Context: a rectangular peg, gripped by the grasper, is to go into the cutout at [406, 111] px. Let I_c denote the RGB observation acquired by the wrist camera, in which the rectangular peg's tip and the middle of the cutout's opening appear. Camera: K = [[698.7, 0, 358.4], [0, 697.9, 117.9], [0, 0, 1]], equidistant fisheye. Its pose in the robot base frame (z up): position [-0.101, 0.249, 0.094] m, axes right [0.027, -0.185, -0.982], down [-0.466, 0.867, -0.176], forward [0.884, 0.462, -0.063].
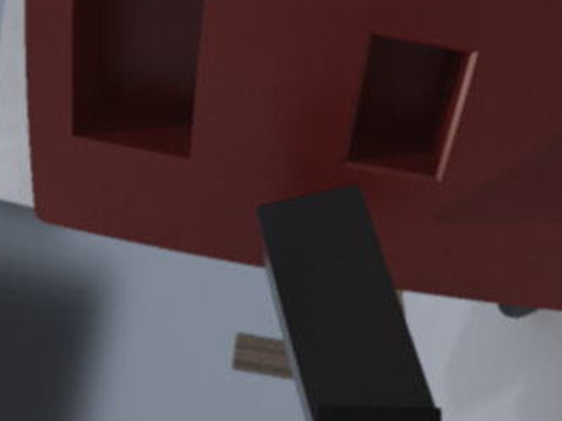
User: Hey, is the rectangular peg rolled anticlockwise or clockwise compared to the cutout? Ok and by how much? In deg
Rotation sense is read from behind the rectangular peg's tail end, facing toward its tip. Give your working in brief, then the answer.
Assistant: Across its tip, its midline runs from (264, 238) to (350, 218)
Matched to the cutout, that would run from (264, 234) to (349, 222)
So it's rolled about 11° anticlockwise
Final answer: Anticlockwise, 11 deg
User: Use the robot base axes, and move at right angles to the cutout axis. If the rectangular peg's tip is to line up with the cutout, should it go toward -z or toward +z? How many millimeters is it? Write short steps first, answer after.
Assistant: Move to the right ≈ 19.0 mm, along [0.00, -0.14, -0.99]
Move further from the camera ≈ -20.2 mm, along [0.00, 0.99, -0.14]
z: 19.0 × -0.99 + -20.2 × -0.14 = -16.0 mm
Final answer: -z, 16.0 mm
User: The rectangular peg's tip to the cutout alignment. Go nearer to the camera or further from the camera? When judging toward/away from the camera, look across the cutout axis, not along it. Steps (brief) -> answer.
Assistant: Tip at (307, 228), cutout at (406, 111)
Gap along the axis ≈ 15.3 mm
Pushed straight in, it lands at (313, 187)
Its miss has a component of 81.0 px further from the camera
Scale that way ≈ 4.02 px/mm
Offset = 81.0 / 4.02 = 20.1 mm
Final answer: Nearer
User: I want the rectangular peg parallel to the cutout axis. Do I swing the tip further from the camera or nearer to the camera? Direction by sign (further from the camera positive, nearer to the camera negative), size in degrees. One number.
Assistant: 27
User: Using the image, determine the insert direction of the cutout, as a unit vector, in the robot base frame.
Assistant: [1.00, 0.00, 0.00]
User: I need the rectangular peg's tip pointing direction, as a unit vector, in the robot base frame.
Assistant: [0.85, -0.37, 0.38]
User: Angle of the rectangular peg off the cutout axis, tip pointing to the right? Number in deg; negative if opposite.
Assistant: -19
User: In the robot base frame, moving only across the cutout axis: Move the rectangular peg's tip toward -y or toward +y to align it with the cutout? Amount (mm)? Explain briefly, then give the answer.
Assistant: Move to the right ≈ 19.0 mm, along [0.00, -0.14, -0.99]
Move further from the camera ≈ -20.2 mm, along [0.00, 0.99, -0.14]
y: 19.0 × -0.14 + -20.2 × 0.99 = -22.7 mm
Final answer: -y, 22.7 mm
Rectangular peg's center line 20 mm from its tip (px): (334, 318)
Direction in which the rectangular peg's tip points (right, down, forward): [-0.28, -0.79, 0.55]
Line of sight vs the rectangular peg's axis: 64 deg
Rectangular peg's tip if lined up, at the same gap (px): (409, 148)
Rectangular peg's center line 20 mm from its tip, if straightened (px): (298, 294)
